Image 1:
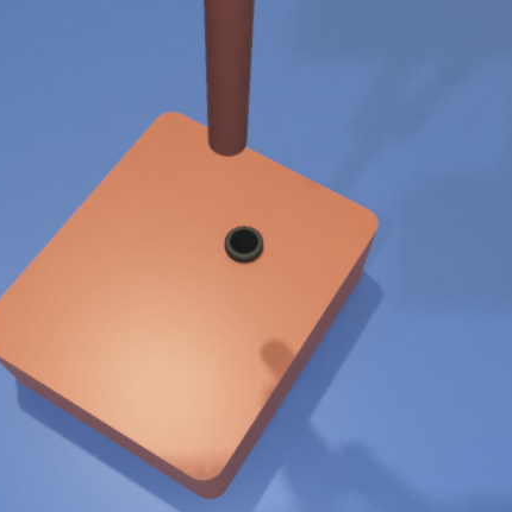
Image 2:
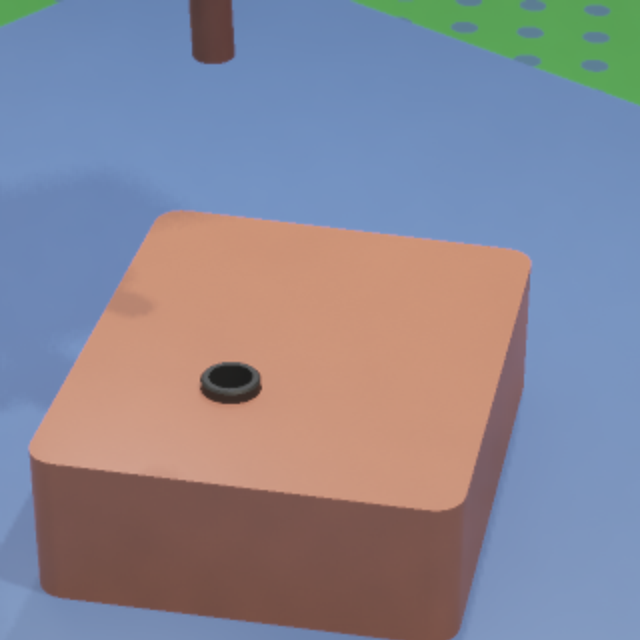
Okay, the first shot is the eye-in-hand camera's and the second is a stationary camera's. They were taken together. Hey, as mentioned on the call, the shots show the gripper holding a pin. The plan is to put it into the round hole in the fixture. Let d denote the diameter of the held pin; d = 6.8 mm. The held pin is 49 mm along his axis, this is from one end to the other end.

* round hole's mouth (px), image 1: [243, 241]
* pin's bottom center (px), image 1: [227, 140]
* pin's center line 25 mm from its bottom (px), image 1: [229, 13]
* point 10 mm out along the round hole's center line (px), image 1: [243, 219]
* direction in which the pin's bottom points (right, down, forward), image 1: [-0.06, 0.36, 0.93]
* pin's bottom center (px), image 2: [213, 54]
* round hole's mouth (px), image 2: [230, 376]
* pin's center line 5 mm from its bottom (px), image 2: [211, 26]
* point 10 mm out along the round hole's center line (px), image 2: [229, 326]
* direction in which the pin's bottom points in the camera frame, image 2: [-0.05, 0.81, 0.59]
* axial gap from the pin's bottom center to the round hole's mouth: 53.2 mm
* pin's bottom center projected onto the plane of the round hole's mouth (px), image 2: [221, 334]
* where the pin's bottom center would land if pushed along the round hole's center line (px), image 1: [233, 286]
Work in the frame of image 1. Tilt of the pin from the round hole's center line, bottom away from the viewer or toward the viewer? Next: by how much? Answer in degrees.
0°
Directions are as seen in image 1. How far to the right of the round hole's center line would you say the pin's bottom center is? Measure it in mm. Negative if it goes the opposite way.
-3.0
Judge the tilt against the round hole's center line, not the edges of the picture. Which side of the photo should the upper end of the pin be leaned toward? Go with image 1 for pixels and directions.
The left.
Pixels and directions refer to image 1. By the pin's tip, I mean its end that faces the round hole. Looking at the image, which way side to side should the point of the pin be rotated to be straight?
Right
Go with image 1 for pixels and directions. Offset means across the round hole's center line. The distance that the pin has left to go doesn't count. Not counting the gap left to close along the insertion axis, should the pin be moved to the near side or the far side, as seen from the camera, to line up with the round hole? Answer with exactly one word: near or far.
far
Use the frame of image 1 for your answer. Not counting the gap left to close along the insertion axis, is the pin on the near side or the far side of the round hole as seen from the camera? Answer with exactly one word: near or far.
near
